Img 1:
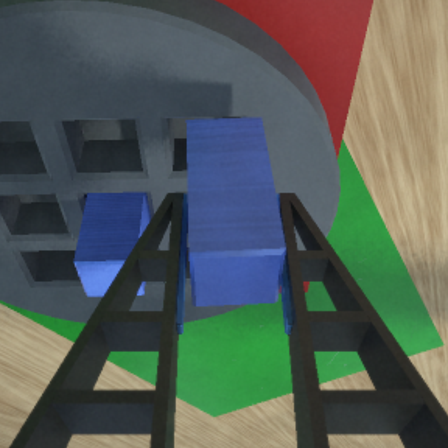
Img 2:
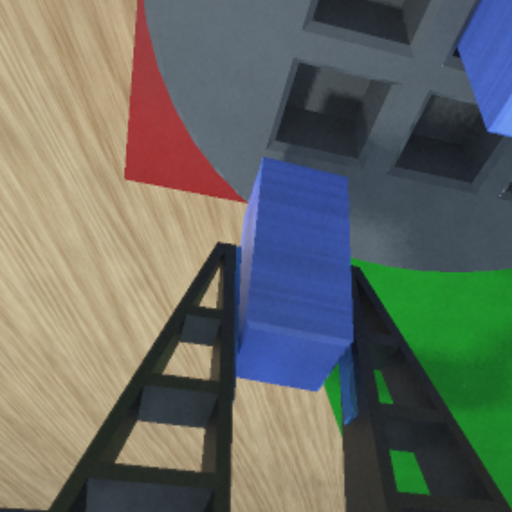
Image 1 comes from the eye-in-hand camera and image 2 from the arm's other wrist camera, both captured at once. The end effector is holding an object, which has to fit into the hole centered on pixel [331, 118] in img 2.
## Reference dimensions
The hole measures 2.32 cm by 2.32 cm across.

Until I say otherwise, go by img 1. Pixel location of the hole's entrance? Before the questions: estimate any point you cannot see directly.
(204, 148)
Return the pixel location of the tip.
(223, 145)
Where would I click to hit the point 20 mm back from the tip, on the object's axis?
(228, 194)
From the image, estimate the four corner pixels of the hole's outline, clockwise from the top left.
(166, 121), (240, 120), (239, 173), (172, 174)
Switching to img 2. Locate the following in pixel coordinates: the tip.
(293, 195)
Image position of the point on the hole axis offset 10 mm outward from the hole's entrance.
(333, 143)
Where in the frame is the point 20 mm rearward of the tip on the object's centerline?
(290, 255)
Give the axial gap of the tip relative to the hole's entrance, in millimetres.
14.7
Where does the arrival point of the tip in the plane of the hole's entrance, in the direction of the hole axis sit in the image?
(293, 157)
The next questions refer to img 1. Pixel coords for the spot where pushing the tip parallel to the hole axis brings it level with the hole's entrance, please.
(222, 113)
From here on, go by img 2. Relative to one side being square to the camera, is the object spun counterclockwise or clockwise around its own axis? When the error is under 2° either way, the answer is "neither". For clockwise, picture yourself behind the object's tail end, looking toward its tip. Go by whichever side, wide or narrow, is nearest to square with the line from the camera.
clockwise
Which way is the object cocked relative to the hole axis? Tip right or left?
right
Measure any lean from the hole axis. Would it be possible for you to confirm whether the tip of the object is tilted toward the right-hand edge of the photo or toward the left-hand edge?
It is tilted toward the right-hand edge.
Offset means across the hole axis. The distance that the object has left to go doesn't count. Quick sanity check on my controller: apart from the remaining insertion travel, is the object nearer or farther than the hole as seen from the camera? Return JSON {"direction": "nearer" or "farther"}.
{"direction": "farther"}
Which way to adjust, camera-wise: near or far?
Near.
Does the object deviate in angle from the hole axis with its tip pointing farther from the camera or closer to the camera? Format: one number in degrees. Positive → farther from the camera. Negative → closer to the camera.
-1
